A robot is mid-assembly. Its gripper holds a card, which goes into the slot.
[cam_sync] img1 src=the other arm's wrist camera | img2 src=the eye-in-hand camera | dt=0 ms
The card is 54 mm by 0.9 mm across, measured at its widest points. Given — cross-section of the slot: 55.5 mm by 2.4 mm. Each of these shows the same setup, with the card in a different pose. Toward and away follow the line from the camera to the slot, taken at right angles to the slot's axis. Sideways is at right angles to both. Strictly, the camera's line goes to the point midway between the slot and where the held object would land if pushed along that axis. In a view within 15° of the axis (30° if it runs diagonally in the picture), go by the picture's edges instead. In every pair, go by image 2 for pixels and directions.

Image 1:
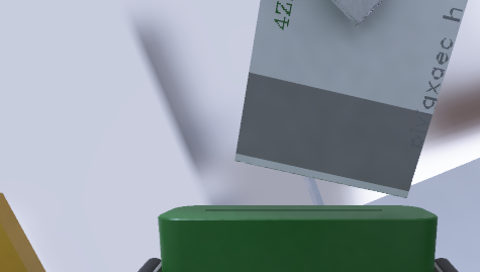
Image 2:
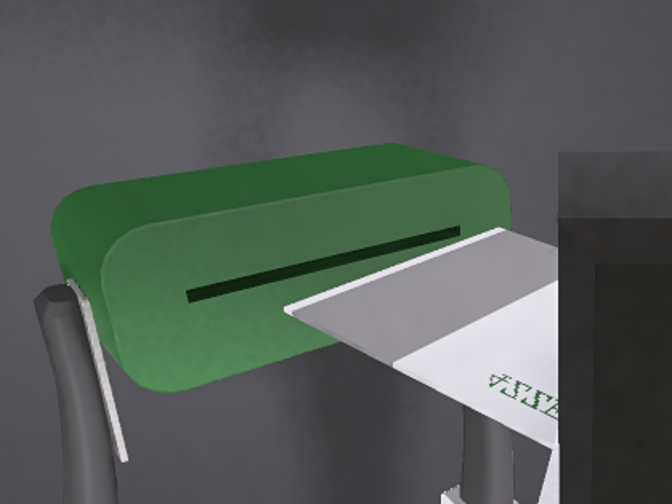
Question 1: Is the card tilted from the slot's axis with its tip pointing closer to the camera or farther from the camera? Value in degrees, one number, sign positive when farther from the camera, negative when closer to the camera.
-14
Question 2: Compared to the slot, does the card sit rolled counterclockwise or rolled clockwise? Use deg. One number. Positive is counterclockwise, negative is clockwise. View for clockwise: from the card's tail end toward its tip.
-1
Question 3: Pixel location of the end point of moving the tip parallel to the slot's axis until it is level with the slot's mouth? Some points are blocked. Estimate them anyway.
(380, 251)

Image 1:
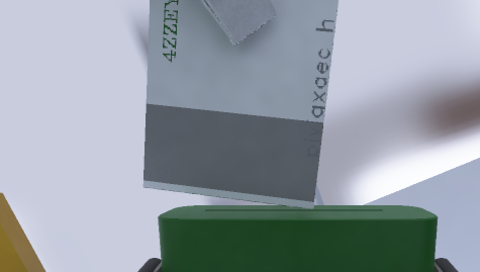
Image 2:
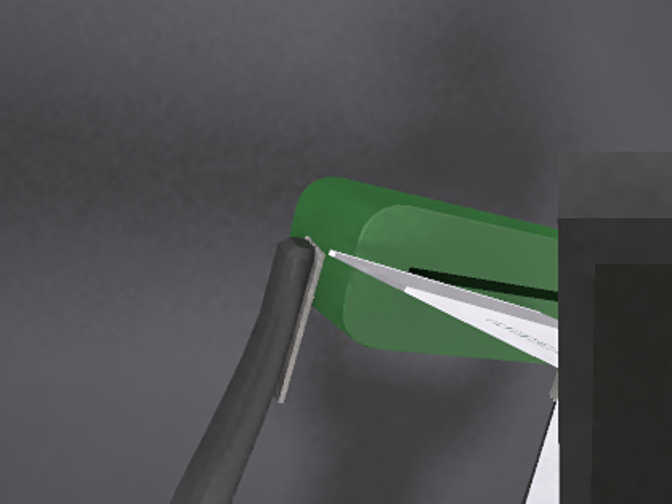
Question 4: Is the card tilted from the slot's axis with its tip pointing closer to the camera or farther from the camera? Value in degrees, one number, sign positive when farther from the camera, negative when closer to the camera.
-6
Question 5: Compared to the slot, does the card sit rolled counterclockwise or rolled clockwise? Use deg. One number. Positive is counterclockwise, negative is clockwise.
-7
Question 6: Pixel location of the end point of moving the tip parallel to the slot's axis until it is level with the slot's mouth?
(437, 281)

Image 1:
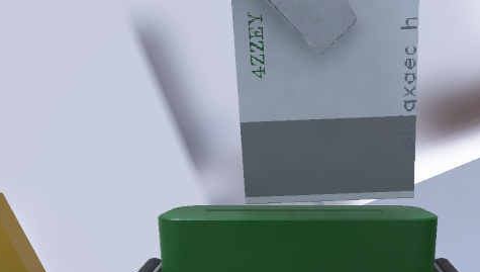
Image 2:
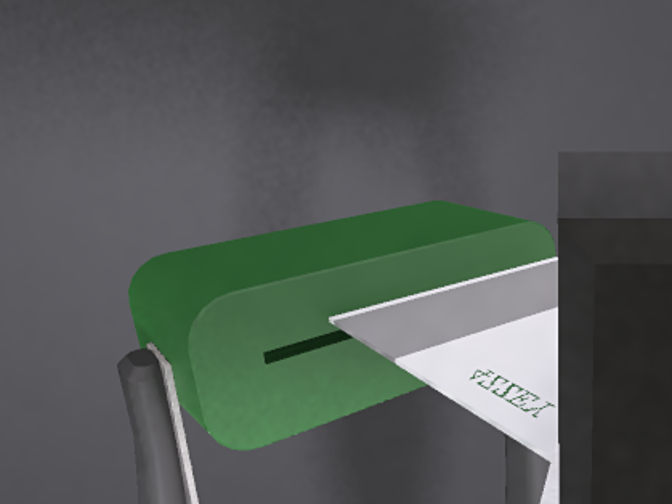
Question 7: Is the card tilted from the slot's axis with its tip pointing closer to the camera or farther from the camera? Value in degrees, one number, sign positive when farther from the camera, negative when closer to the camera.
1
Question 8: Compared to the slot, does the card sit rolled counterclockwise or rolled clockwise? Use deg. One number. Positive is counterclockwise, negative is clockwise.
0
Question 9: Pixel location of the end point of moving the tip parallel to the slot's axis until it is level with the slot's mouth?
(447, 283)
